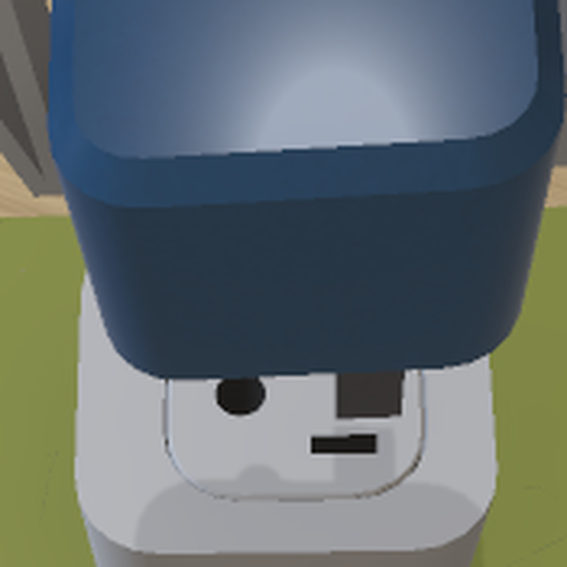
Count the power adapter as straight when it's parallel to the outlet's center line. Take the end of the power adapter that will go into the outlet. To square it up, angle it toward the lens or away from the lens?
Toward the lens
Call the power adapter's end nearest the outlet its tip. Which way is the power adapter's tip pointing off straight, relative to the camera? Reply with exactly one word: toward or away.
away
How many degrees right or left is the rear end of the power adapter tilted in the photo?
3° left.
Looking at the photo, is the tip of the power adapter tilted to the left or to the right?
To the right.
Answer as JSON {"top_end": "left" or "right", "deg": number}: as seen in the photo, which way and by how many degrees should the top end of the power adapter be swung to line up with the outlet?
{"top_end": "right", "deg": 3}
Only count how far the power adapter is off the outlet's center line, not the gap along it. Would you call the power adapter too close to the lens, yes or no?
Yes
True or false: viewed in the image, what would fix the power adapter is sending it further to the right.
False
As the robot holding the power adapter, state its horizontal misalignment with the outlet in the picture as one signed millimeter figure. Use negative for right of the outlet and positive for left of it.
-1.8 mm
